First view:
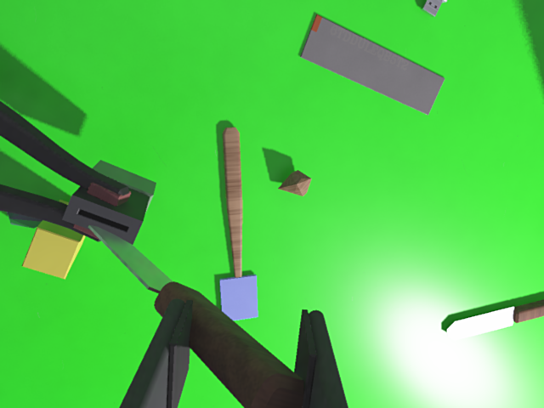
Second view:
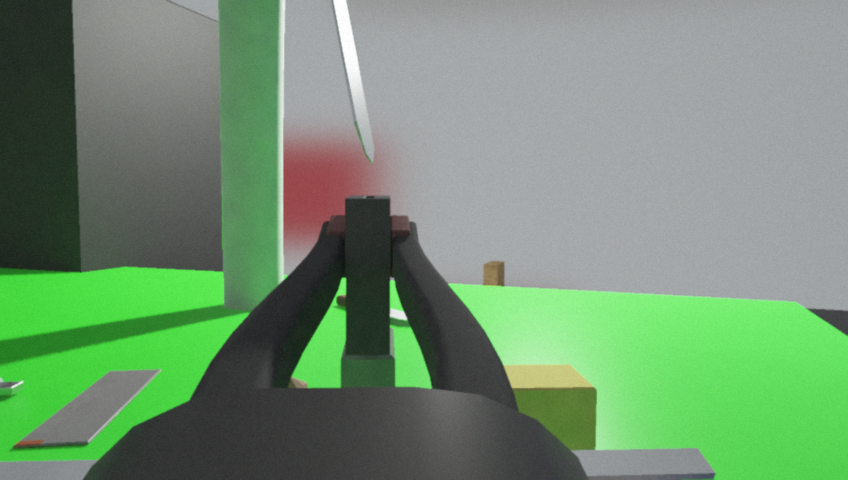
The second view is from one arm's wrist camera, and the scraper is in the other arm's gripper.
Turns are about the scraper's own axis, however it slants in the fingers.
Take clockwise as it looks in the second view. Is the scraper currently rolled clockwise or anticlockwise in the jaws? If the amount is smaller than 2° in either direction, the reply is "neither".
anticlockwise

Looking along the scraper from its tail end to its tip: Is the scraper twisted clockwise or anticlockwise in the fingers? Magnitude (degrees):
clockwise, 31°

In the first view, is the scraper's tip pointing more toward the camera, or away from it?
away
